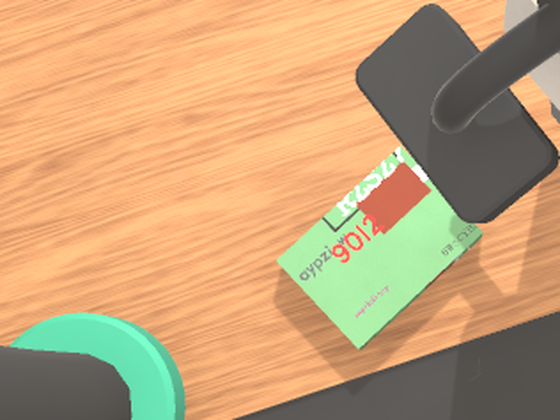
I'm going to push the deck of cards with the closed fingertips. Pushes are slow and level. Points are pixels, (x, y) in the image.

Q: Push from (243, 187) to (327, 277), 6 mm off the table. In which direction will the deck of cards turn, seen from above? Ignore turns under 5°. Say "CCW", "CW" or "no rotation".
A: CCW
